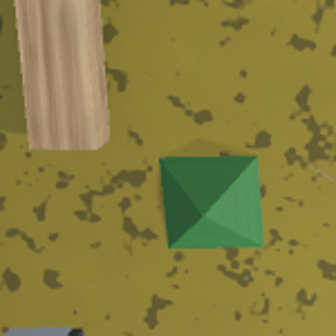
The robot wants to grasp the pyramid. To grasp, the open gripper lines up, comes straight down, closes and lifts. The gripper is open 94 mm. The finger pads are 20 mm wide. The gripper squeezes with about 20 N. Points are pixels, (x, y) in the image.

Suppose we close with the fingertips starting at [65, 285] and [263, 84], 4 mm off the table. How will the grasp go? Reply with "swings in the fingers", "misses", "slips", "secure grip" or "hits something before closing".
slips
